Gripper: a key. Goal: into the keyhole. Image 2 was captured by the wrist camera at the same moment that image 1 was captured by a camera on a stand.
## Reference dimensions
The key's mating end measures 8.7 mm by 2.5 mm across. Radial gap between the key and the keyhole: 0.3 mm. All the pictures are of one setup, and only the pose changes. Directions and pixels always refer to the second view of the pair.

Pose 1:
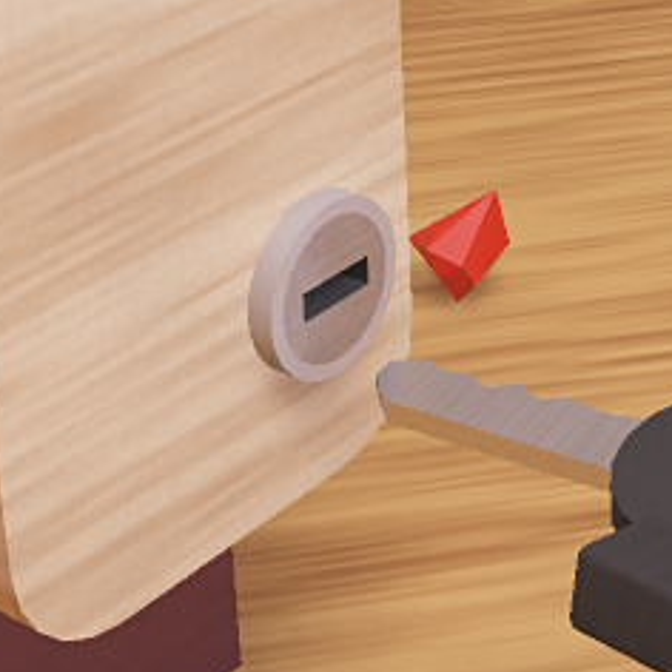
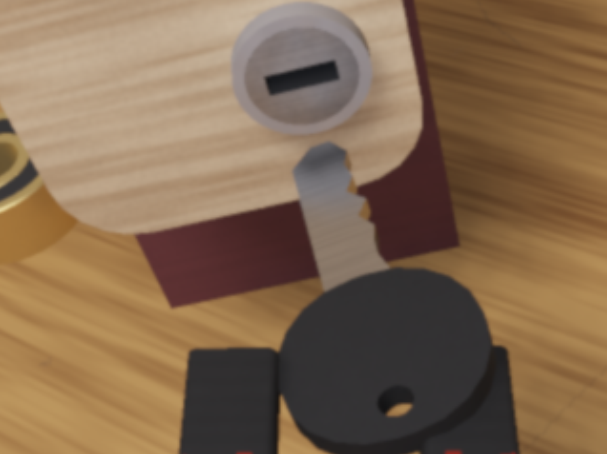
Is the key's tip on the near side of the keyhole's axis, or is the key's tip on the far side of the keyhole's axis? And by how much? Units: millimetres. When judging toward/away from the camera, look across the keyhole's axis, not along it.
Far side, 8.0 mm
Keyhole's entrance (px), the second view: [302, 77]
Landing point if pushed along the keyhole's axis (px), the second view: [319, 126]

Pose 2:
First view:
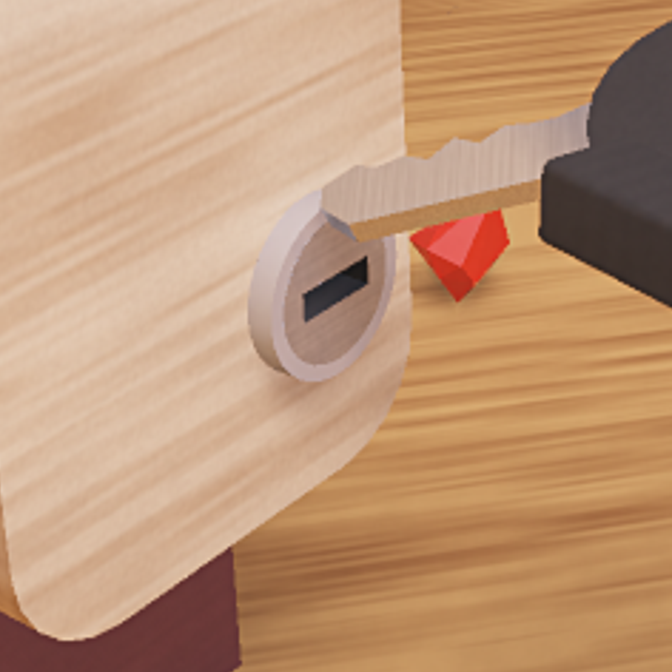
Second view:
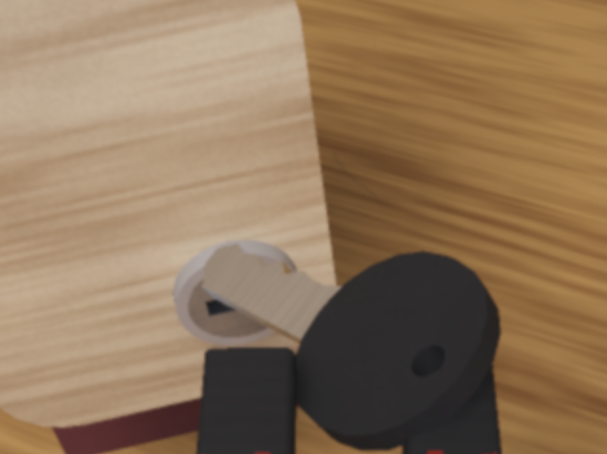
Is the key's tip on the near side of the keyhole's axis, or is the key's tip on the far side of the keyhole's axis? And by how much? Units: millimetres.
Near side, 9.6 mm
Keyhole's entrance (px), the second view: [239, 301]
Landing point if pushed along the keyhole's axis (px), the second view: [215, 256]

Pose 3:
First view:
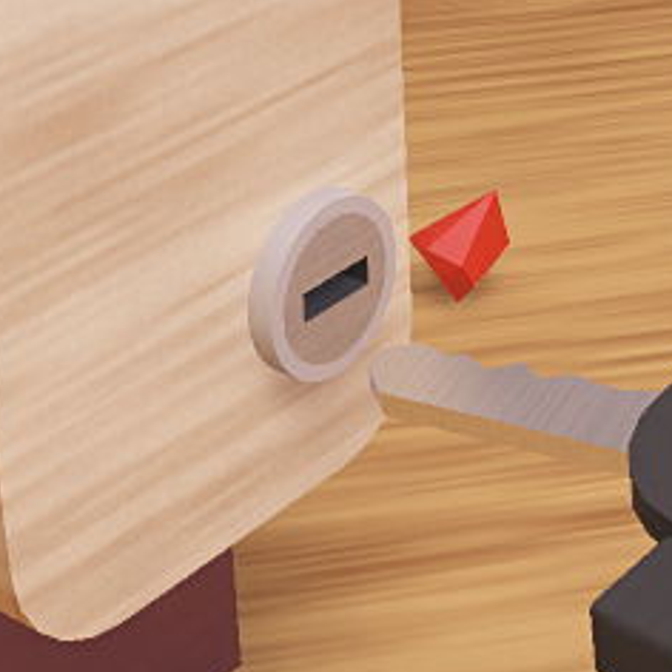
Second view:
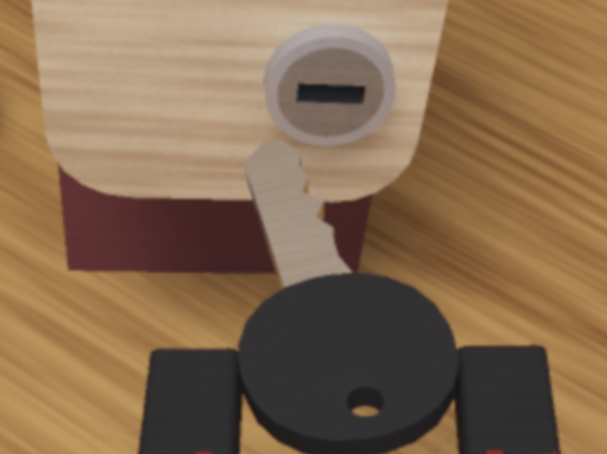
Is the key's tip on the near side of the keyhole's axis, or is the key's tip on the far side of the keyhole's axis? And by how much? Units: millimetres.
Near side, 1.6 mm
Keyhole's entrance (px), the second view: [330, 93]
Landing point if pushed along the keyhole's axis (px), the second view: [267, 91]

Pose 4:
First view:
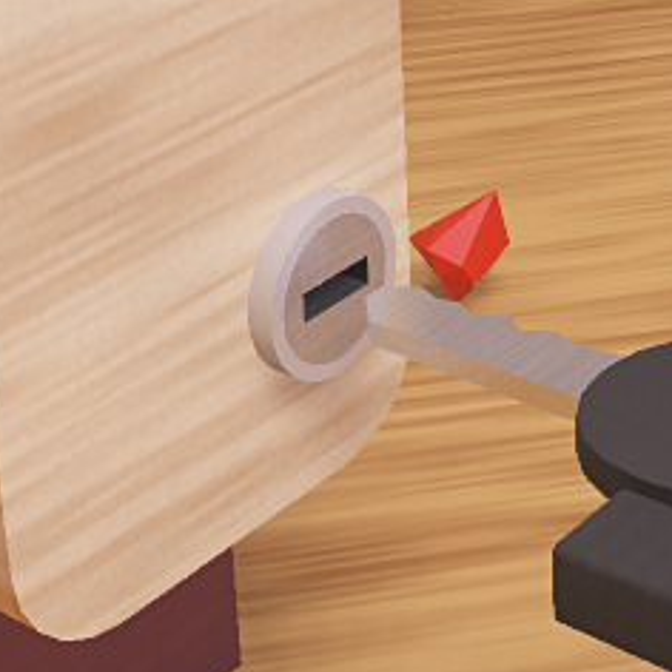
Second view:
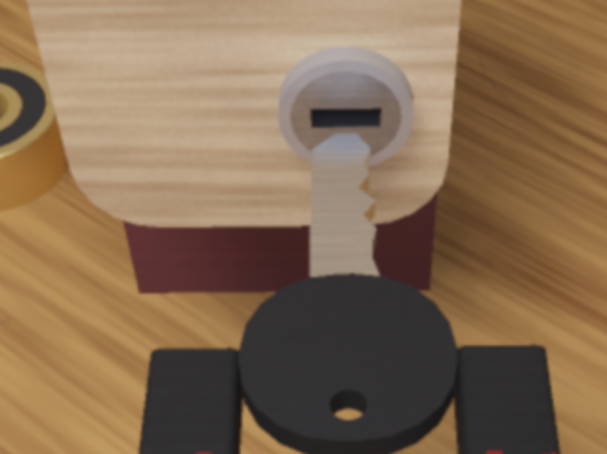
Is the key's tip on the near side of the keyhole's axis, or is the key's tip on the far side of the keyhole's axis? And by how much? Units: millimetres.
0.0 mm
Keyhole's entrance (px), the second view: [345, 117]
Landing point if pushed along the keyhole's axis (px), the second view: [345, 117]
